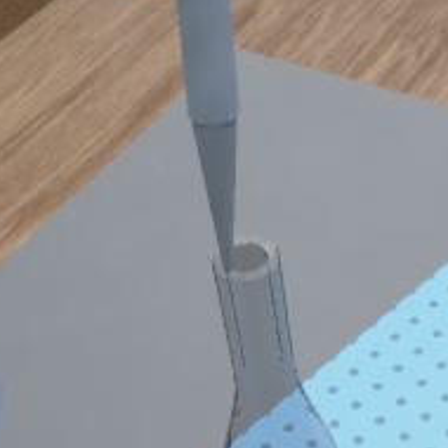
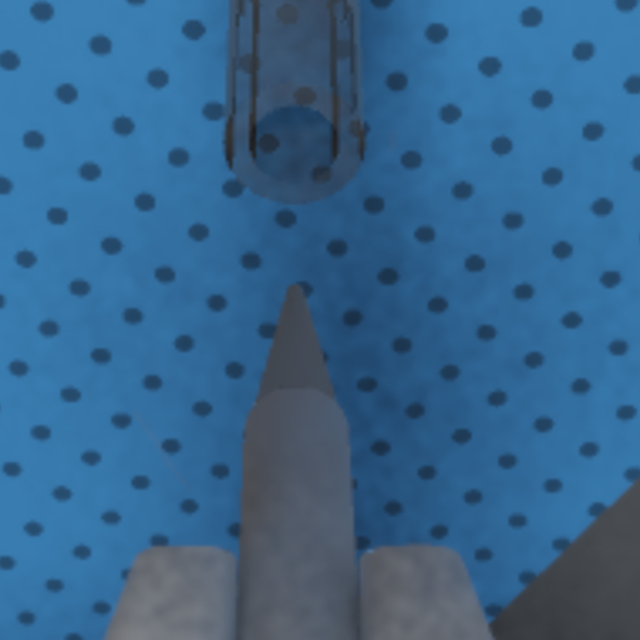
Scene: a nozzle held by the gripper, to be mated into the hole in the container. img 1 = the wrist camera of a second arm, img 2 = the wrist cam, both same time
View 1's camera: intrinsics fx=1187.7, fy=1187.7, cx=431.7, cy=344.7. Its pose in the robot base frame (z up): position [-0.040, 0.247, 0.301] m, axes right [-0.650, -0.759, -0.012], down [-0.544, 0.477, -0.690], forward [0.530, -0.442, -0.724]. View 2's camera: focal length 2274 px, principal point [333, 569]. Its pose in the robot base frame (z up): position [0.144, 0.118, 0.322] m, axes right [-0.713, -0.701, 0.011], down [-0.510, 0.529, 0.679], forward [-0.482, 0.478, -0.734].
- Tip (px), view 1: [228, 270]
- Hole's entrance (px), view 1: [245, 257]
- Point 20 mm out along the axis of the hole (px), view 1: [227, 151]
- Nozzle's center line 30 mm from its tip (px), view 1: [209, 69]
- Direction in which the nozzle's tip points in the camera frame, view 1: [-0.01, 0.84, 0.55]
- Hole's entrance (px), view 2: [294, 144]
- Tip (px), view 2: [294, 291]
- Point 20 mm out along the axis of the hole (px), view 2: [293, 306]
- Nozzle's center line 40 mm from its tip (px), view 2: [297, 553]
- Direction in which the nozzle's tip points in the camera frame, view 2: [-0.02, -0.49, 0.87]
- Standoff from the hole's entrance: 5.6 mm
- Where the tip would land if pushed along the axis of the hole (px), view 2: [295, 247]
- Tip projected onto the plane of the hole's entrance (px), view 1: [233, 299]

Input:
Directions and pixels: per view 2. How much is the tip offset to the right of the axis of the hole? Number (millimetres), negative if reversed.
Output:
0.1

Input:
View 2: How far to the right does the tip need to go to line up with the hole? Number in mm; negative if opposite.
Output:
-0.1

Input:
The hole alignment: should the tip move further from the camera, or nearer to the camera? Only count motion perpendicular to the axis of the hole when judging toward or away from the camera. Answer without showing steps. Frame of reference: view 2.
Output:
Nearer

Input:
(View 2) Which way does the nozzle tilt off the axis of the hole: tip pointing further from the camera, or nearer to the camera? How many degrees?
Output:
Further, 13°

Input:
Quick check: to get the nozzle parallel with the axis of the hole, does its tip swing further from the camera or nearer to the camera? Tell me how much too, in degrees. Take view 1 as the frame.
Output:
Further, 13°
